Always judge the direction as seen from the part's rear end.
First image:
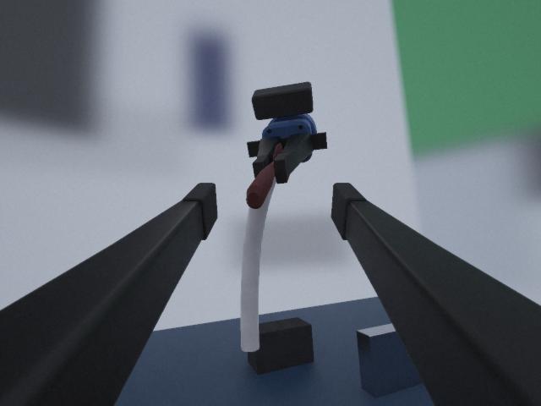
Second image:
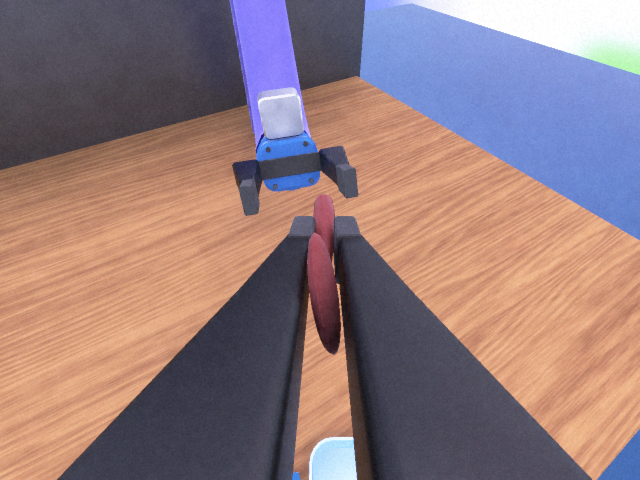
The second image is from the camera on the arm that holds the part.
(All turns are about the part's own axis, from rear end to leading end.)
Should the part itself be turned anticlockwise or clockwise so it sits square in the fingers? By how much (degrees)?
Clockwise, 13°

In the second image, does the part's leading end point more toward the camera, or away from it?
Away

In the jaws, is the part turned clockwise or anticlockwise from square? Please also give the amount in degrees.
Anticlockwise, 13°
